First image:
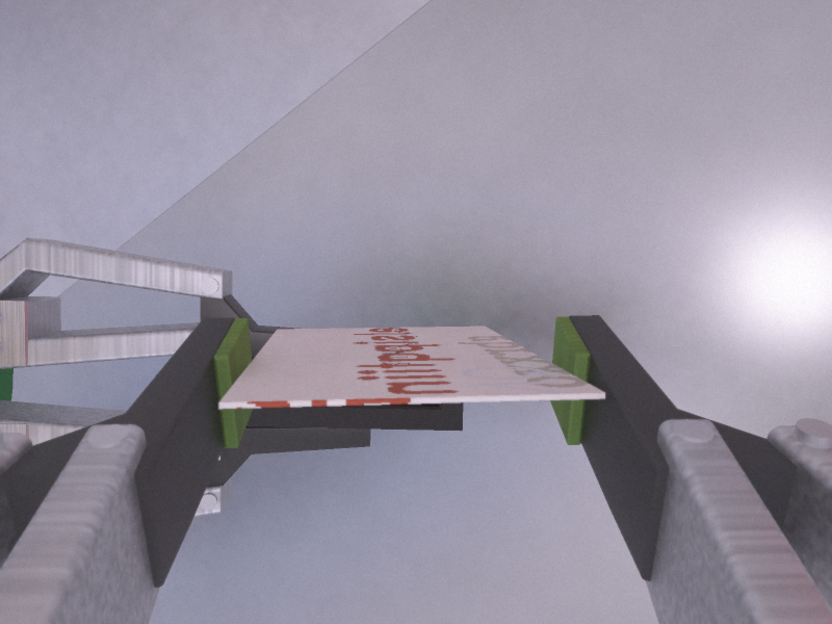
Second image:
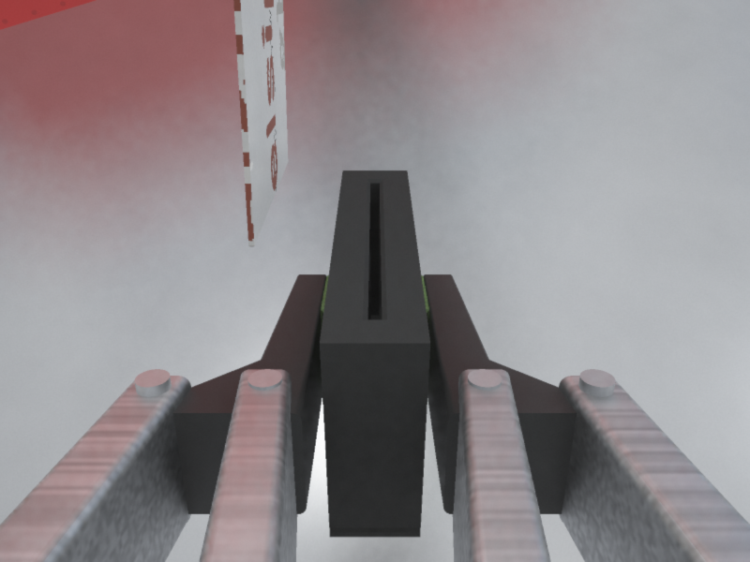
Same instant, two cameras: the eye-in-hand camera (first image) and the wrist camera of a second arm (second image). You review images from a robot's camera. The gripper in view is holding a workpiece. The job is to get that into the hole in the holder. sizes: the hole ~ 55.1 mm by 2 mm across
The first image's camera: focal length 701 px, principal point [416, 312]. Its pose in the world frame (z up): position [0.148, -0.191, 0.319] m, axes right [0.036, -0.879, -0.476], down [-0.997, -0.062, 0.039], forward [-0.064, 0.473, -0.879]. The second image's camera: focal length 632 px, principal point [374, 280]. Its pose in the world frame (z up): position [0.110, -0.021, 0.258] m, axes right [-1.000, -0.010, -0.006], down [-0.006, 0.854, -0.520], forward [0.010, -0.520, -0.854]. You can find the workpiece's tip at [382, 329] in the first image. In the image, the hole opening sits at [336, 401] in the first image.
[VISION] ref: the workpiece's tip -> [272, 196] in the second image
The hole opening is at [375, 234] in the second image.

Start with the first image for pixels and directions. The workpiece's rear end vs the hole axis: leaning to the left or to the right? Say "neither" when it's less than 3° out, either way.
right
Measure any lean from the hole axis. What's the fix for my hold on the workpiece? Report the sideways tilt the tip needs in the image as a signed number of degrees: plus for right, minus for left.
5°
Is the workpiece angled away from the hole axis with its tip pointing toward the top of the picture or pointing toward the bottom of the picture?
up
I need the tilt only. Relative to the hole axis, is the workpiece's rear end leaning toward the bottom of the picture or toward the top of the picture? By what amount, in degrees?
down, 2°
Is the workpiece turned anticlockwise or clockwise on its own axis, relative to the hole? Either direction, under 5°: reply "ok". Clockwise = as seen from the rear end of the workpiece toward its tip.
ok
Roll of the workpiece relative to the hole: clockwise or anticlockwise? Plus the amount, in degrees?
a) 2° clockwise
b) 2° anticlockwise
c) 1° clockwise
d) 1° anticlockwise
b
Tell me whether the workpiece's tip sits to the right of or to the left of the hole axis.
right
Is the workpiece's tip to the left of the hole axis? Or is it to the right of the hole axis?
right
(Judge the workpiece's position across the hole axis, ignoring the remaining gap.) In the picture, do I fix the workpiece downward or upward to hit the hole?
Fix it downward in the picture.
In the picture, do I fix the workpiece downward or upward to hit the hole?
Fix it downward in the picture.
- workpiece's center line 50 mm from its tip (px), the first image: [397, 359]
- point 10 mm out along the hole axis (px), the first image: [332, 409]
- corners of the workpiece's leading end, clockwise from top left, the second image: [283, 164], [287, 164], [255, 243], [250, 243]
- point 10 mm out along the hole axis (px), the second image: [375, 180]
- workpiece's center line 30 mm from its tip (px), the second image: [265, 28]
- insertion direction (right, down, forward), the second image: [0.00, 0.87, 0.49]
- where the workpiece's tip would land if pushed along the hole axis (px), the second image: [273, 208]
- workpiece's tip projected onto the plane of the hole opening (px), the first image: [382, 328]
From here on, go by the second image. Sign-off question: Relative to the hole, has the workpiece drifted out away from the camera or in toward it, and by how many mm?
Out away from the camera, 13.7 mm
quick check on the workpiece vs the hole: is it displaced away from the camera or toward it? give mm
away from the camera, 13.7 mm
